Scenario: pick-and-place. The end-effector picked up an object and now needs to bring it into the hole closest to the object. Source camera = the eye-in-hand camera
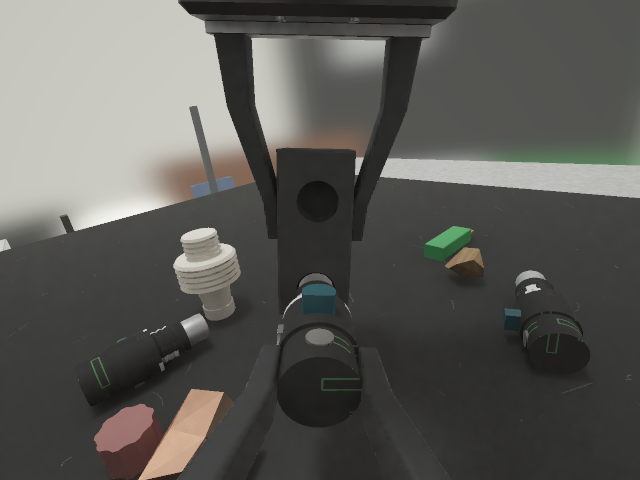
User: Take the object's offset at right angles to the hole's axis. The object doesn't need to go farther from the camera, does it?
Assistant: Yes, it does.
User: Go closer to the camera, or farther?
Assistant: Farther.
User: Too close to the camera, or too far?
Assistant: Too close.
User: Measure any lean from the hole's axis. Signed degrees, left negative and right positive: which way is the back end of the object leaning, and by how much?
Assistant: +2.3°
